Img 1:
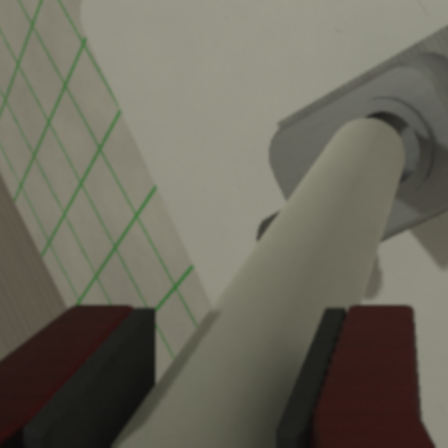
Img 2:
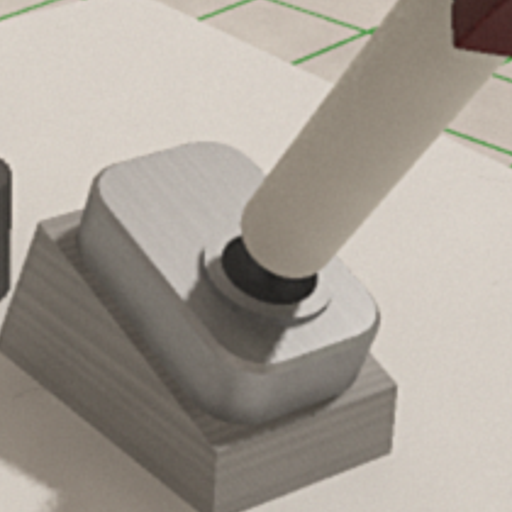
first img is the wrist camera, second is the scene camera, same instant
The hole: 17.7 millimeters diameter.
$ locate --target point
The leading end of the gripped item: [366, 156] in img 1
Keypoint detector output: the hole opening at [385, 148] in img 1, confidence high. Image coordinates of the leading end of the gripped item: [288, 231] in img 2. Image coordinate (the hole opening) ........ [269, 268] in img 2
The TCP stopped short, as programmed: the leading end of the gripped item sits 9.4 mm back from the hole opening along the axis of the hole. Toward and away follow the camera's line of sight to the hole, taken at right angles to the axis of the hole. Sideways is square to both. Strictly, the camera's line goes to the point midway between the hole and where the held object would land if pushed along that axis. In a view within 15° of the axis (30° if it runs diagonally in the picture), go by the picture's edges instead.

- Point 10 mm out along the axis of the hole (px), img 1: [365, 160]
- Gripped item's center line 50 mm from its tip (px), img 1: [324, 240]
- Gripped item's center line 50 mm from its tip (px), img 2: [395, 99]
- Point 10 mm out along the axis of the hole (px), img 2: [285, 228]
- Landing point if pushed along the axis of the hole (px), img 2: [274, 268]
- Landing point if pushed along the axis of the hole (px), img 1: [385, 145]

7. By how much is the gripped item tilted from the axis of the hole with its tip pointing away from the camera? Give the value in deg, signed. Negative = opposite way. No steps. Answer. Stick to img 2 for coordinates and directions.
19

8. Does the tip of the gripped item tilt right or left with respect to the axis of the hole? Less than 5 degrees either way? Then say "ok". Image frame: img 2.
Left

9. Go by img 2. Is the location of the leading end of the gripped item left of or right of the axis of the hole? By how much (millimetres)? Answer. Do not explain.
Right, 0.8 mm
